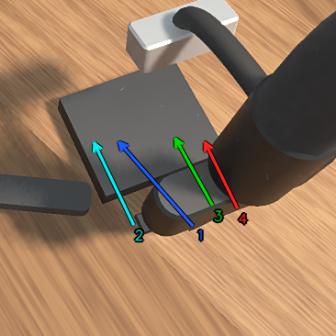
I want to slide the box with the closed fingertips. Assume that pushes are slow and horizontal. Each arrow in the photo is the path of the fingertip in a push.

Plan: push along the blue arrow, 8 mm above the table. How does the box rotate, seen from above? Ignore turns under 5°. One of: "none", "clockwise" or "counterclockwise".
clockwise
